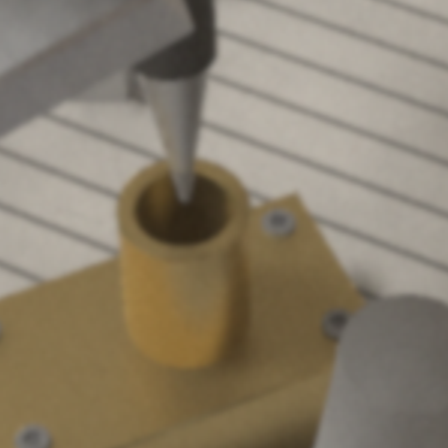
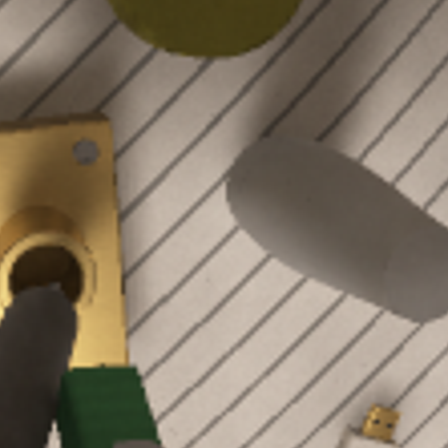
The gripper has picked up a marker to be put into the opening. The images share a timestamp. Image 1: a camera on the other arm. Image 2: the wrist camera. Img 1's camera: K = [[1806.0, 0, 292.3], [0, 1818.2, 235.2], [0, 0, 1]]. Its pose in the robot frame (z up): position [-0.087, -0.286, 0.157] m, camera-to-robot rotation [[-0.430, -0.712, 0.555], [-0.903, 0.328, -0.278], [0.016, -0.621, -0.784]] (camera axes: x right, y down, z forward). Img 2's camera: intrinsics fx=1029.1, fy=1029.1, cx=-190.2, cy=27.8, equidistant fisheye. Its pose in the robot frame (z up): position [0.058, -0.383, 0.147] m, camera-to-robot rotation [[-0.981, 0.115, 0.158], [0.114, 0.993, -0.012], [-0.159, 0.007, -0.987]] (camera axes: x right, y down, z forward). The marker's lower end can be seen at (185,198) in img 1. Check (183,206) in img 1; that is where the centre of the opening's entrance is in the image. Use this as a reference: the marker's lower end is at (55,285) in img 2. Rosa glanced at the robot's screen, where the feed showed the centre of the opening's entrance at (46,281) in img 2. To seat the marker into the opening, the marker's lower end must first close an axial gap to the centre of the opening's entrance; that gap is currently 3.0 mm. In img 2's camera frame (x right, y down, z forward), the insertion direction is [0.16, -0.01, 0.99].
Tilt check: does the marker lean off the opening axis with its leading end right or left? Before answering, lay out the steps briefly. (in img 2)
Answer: Leading end at (55,285)
50 mm back along its center line: (16,386)
If it were straight, that would be at (85,391)
The difference has a component of 65.8 px left
At about 8.46 px/mm, that's 65.8 / 8.46 = 7.8 mm
Its back end leans asin(7.8 / 50) = 9° that way, so its leading end points right
So: Right

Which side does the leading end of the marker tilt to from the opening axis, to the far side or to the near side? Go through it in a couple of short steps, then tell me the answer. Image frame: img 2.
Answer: Leading end at (55,285)
50 mm back along its center line: (16,386)
If it were straight, that would be at (85,391)
The difference has a component of 21.8 px to the near side
At about 7.73 px/mm, that's 21.8 / 7.73 = 2.8 mm
Its back end leans asin(2.8 / 50) = 3° that way, so its leading end points to the far side
So: Far side

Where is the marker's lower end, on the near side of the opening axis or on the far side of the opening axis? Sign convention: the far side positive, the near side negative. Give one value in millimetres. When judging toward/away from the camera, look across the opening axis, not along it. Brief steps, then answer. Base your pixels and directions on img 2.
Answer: Img 2: leading end at (55,285), opening at (46,281)
Img 1: leading end at (185,198), opening at (183,206)
Let g be the gap along the axis, d the offset away from img 2's camera, and s the offset to the right in img 2
s ≈ 1.2 mm
In img 2 it looks 1.1 mm out along the axis: 0.26 g + 0.97 d - 0.01 s = 1.1
In img 1 it looks 0.9 mm out along the axis: 0.63 g - 0.41 d - 0.66 s = 0.9
Solving: g = 2.9 mm, d = 0.4 mm
So: 0.4
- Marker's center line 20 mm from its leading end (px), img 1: (173,71)
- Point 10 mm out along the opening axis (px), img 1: (181,154)
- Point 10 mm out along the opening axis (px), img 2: (50,296)
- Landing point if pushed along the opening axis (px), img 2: (54,281)
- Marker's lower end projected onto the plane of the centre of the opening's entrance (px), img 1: (186,213)
